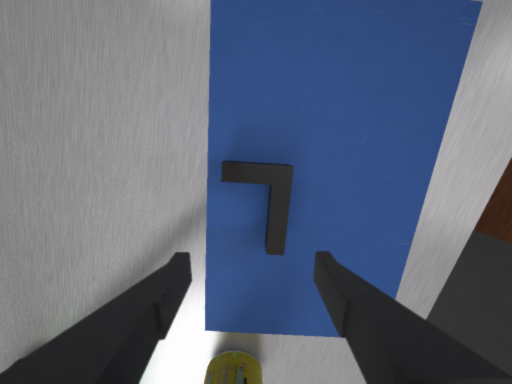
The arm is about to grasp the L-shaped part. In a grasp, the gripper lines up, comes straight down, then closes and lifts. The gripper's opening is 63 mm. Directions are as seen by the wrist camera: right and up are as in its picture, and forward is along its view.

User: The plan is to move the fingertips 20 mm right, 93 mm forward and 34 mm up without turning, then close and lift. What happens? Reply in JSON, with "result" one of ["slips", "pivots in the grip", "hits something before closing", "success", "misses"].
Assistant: {"result": "success"}

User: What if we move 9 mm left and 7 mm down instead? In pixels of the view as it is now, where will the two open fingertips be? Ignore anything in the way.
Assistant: (173, 279) and (296, 278)

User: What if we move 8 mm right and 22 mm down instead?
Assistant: (208, 310) and (330, 309)

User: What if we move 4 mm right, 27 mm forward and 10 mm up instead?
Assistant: (212, 235) and (307, 235)

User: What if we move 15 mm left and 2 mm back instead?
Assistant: (159, 267) and (285, 267)
